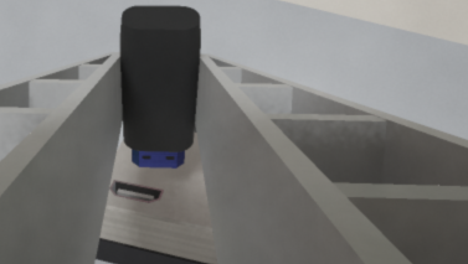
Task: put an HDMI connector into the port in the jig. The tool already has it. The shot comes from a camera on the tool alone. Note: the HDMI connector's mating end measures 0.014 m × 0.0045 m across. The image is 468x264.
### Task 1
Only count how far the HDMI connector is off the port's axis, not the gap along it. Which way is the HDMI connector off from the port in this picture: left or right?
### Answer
right
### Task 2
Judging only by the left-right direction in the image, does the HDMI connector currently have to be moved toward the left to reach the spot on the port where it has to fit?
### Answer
Yes
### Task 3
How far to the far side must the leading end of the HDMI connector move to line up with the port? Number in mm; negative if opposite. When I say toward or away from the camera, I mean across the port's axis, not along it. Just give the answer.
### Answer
+8
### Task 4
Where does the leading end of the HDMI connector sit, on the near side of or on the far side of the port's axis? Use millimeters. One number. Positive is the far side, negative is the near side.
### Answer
-8
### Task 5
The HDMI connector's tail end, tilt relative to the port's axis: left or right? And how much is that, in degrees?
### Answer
1 deg right
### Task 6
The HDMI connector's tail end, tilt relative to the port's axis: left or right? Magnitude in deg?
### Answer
1 deg right
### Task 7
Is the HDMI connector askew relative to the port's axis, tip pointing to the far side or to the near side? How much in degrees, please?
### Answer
9 deg to the far side
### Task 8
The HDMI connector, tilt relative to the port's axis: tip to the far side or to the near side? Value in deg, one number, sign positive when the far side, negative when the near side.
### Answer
+9
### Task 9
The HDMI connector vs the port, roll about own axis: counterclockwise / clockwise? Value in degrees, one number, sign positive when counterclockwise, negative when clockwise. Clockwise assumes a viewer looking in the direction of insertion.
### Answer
+15
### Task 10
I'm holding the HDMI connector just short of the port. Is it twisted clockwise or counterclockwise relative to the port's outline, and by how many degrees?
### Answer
Counterclockwise, 15 degrees.
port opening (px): (135, 192)
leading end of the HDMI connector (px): (158, 161)
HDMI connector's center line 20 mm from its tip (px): (159, 106)
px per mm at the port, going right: 3.4
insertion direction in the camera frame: [0.03, 0.89, 0.46]
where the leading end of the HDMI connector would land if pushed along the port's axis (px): (158, 211)
